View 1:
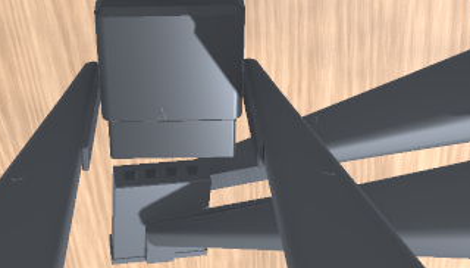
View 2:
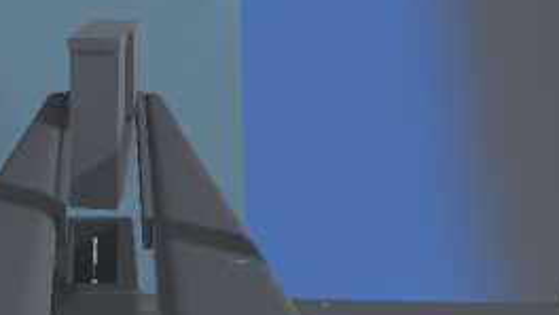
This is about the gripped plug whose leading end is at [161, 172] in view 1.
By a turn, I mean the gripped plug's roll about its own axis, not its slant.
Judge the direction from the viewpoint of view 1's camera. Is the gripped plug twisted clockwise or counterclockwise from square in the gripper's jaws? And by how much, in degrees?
counterclockwise, 8°
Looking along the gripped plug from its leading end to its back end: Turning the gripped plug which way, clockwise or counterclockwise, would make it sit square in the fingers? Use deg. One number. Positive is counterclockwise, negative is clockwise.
-8
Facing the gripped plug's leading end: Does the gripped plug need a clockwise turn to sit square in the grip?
yes
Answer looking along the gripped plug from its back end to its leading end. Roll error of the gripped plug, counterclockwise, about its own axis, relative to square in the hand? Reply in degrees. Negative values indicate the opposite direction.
-8
